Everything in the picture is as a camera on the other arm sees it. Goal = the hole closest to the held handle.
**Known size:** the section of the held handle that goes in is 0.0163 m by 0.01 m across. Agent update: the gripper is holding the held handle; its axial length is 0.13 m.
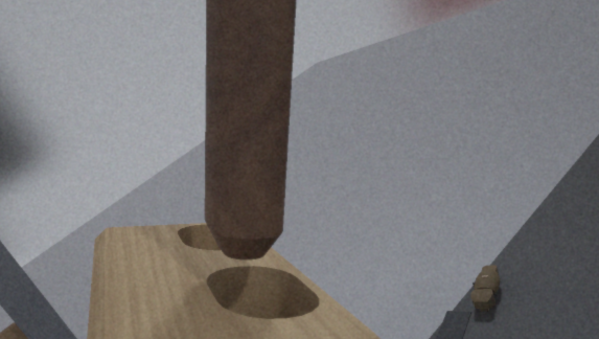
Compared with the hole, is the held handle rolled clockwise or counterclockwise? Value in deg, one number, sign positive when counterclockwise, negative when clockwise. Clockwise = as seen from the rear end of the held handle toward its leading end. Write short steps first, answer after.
Across its leading end, its midline runs from [221, 251] to [260, 249]
Matched to the hole, that would run from [221, 251] to [259, 249]
So it's rolled about 1° clockwise
Answer: -1
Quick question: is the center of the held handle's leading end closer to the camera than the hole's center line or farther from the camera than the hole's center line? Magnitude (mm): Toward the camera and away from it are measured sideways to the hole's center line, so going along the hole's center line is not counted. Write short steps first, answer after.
Leading end at [240, 250], hole at [259, 288]
Gap along the axis ≈ 4.8 mm
Pushed straight in, it lands at [240, 280]
Its miss has a component of 7.8 px farther from the camera
Scale that way ≈ 2.38 px/mm
Offset = 7.8 / 2.38 = 3.3 mm
Answer: 3.3 mm farther
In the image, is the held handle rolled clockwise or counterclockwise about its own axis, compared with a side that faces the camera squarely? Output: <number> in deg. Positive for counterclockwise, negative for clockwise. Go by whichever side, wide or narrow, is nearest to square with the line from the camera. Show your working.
Across its leading end, its midline runs from [221, 251] to [260, 249]
Square to the camera, that would run from [221, 249] to [260, 250]
So it's rolled about 15° counterclockwise
Answer: 15
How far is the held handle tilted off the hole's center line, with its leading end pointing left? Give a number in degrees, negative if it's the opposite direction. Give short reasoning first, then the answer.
Leading end at [240, 250]
30 mm back along its center line: [247, 34]
If it were straight, that would be at [246, 34]
The difference has a component of 1.5 px right
At about 7.54 px/mm, that's 1.5 / 7.54 = 0.2 mm
Its rear end leans asin(0.2 / 30) = 0° that way
Answer: 0
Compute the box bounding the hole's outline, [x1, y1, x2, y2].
[206, 266, 319, 318]
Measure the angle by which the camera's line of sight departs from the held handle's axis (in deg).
73
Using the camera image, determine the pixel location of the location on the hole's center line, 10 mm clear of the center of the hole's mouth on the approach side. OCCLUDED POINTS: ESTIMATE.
[262, 222]
